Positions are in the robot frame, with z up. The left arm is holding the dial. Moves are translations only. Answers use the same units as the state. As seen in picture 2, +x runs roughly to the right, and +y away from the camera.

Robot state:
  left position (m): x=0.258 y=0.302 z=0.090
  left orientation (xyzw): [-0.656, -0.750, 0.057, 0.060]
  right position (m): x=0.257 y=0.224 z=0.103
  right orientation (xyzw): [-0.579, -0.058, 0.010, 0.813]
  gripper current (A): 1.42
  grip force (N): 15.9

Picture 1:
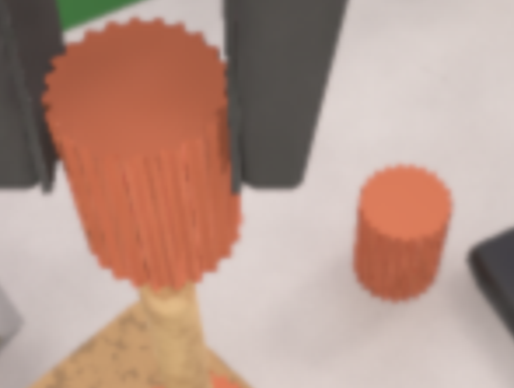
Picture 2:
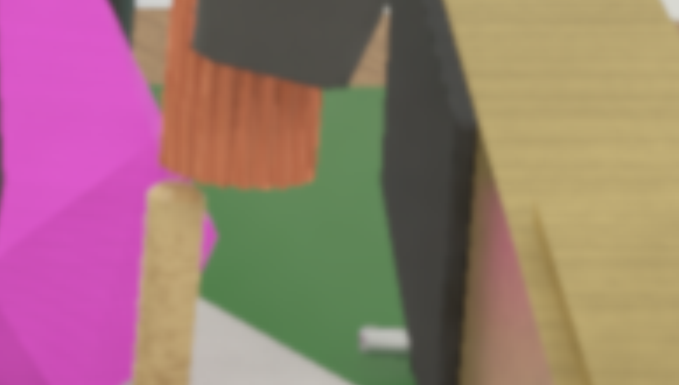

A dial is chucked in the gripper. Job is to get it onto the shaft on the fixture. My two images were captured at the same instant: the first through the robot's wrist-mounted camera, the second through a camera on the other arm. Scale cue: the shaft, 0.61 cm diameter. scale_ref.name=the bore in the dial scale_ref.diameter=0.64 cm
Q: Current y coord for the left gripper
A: 0.302
